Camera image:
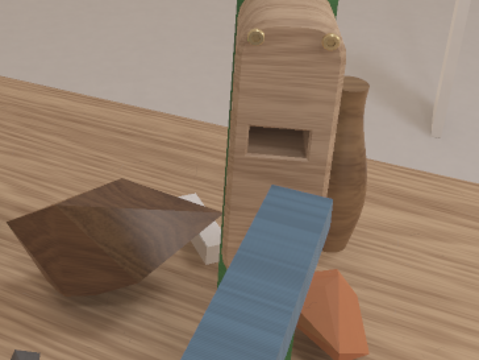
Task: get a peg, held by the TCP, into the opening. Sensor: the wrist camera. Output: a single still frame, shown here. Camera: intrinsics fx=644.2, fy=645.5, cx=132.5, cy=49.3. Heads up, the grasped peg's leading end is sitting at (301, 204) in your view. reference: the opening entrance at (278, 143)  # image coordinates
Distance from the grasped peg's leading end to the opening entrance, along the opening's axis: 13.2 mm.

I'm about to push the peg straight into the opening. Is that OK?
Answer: Not yet. Tilt the peg's tail end 17° right and 3° away from the camera, pivoting on its tip. Move the peg 5.2 mm left and 13.9 mm towards the camera. Then slide it straight in.

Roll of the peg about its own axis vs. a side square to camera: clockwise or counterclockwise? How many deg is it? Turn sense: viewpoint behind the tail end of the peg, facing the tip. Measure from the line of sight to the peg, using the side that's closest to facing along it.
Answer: 14° counterclockwise

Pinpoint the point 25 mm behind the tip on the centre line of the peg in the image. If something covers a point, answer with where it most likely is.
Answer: (279, 254)

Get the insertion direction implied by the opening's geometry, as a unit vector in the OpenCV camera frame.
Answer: [0.17, -0.38, 0.91]

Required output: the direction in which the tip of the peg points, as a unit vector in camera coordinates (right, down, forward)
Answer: [0.45, -0.34, 0.83]

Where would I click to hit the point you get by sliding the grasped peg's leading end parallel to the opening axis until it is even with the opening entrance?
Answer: (298, 179)
